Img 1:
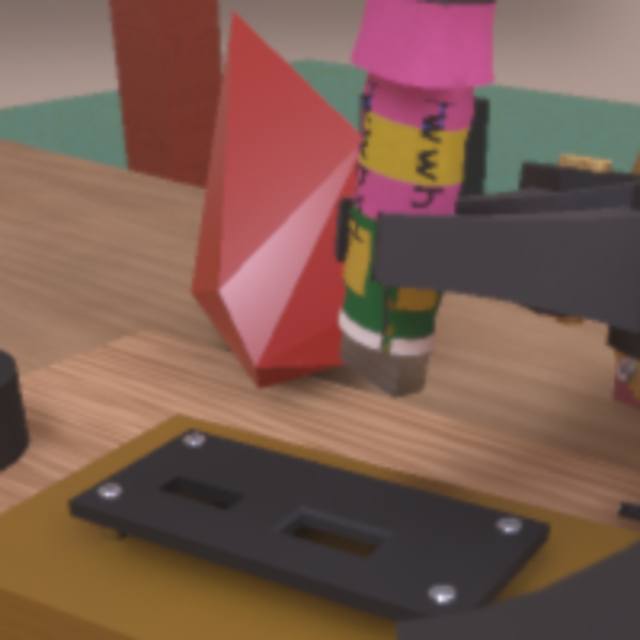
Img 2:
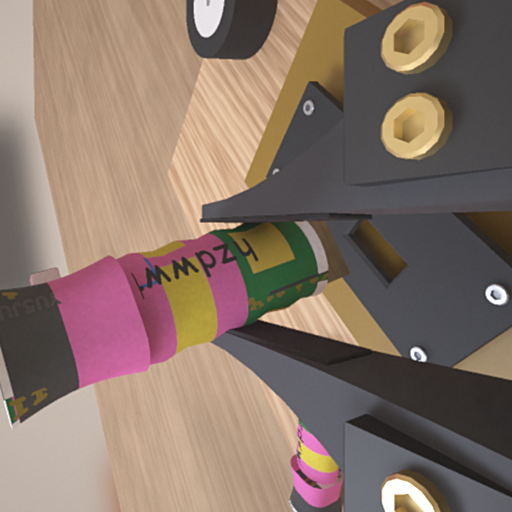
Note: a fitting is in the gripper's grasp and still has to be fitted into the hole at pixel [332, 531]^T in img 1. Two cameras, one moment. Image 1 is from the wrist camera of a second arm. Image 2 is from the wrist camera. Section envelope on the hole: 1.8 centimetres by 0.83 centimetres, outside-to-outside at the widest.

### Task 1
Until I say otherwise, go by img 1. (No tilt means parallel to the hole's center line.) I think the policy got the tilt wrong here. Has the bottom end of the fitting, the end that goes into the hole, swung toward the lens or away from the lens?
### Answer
away
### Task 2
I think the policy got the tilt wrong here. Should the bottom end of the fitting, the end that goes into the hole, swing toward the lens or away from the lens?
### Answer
toward
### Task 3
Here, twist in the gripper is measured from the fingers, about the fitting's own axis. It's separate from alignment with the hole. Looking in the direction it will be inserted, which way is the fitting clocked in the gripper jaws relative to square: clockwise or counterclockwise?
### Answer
Counterclockwise
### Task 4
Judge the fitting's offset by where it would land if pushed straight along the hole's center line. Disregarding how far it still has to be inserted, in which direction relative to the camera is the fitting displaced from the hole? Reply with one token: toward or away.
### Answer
away
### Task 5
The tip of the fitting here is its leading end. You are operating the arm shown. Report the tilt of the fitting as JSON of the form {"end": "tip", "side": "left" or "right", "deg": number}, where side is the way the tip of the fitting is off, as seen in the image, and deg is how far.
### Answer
{"end": "tip", "side": "left", "deg": 7}
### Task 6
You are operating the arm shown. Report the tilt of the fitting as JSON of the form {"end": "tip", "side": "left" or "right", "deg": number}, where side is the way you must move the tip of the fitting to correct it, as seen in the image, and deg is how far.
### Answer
{"end": "tip", "side": "right", "deg": 7}
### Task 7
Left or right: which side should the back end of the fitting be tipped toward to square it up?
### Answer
Left
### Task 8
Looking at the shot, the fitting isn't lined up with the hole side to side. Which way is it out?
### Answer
Right
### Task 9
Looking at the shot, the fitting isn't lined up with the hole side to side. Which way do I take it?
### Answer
Left
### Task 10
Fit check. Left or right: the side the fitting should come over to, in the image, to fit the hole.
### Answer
Left
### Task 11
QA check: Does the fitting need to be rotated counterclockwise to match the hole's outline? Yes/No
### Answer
Yes
